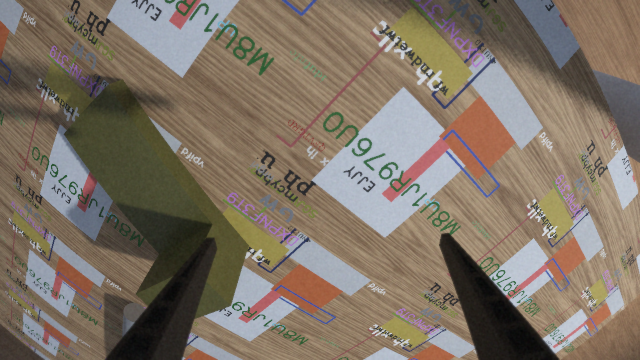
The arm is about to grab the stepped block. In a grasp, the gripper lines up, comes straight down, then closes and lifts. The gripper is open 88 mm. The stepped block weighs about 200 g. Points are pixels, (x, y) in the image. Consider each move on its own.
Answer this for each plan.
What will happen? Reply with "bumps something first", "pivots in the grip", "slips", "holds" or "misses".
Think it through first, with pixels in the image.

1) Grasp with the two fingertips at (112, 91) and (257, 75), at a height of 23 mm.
Way in: clear.
Between the pads: nothing. They close 89 mm to the side of it.
Answer: misses

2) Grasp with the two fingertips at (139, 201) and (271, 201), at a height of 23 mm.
Way in: clear.
Between the pads: nothing. They close 5 mm short of it.
Answer: misses
